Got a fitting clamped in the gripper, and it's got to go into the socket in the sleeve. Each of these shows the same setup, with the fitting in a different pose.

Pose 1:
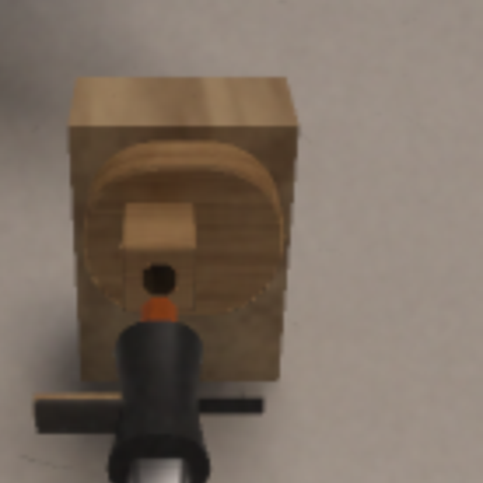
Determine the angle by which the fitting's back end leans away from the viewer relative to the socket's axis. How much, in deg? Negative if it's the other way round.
0
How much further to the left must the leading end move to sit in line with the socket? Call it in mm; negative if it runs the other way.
0
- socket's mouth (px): (158, 280)
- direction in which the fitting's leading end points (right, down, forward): [0.00, -0.60, 0.80]

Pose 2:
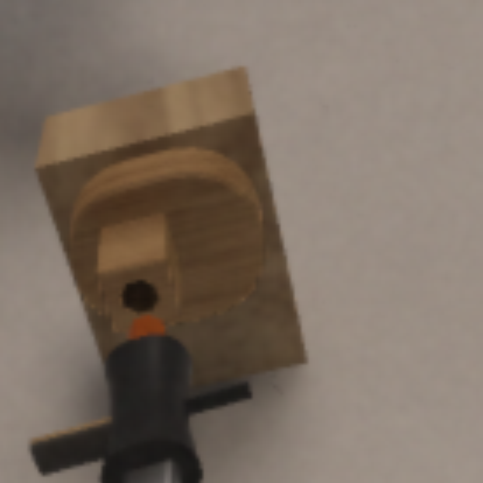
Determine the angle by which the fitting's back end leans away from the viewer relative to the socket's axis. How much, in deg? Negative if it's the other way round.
-3
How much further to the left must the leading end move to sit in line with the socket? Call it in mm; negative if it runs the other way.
1
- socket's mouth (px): (139, 297)
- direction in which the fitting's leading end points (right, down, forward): [-0.02, -0.56, 0.83]

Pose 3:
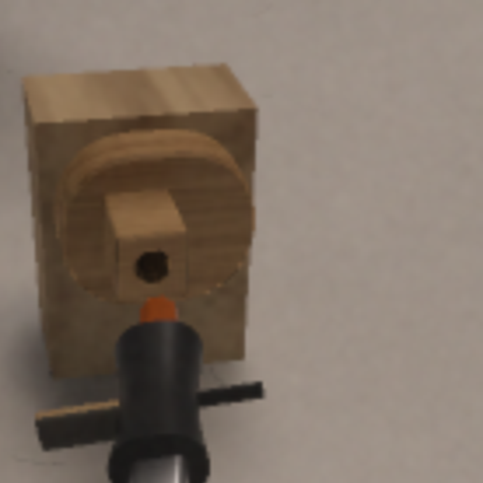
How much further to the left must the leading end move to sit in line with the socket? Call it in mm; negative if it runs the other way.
-1
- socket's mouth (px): (153, 268)
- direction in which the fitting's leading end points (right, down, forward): [0.00, -0.60, 0.80]

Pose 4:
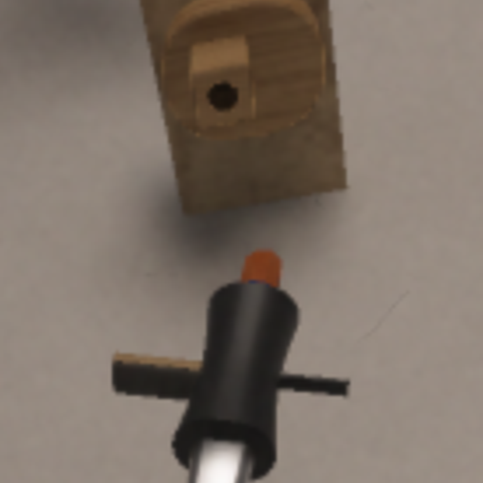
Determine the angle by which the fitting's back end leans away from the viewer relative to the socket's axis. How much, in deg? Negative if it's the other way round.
6
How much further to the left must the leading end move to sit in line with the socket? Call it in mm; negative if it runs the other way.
5
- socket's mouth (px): (223, 97)
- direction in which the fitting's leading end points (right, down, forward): [0.19, -0.71, 0.68]

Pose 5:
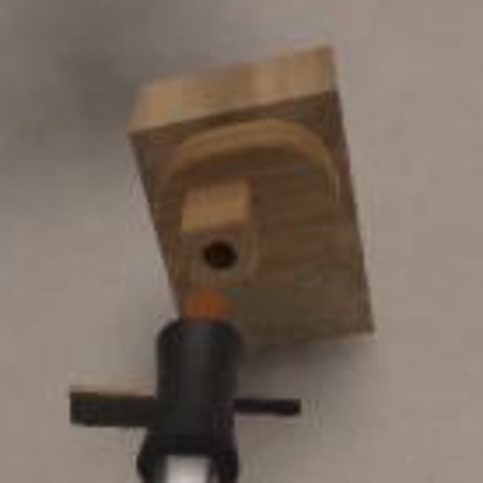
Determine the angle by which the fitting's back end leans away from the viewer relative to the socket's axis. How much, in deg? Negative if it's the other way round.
0
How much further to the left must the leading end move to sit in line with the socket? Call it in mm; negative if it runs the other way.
-2
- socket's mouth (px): (219, 256)
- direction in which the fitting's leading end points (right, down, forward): [0.08, -0.61, 0.78]

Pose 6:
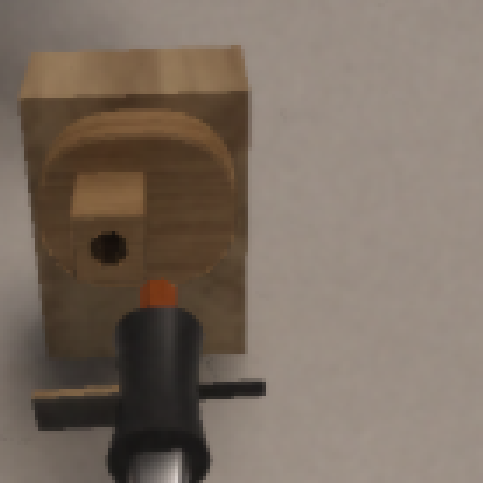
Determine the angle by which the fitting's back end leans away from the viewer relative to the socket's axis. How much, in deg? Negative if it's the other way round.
3
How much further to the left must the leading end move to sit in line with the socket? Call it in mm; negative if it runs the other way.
7
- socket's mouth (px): (108, 249)
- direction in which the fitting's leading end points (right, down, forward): [0.00, -0.65, 0.76]

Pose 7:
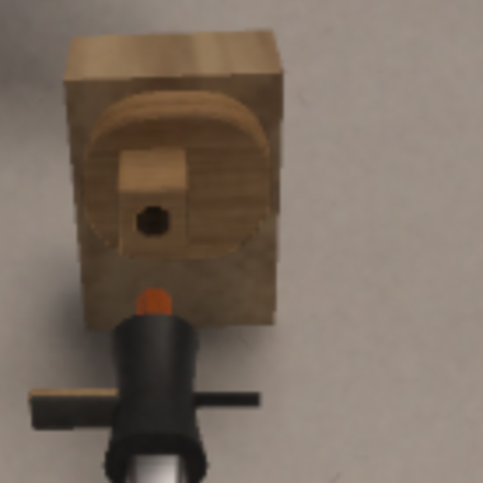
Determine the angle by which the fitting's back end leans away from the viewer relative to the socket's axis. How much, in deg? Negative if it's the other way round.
1
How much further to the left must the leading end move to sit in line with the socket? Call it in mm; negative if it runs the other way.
0
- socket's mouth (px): (153, 222)
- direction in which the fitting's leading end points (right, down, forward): [-0.01, -0.62, 0.78]

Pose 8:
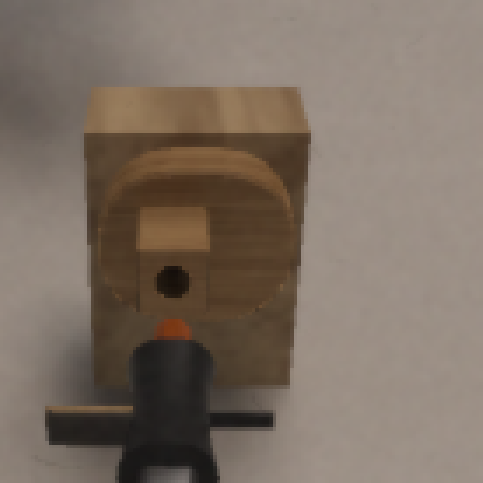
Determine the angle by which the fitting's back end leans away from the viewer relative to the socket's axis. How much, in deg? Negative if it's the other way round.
-2
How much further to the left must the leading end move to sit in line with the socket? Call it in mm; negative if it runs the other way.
0
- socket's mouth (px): (172, 283)
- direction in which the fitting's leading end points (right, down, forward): [0.03, -0.56, 0.83]
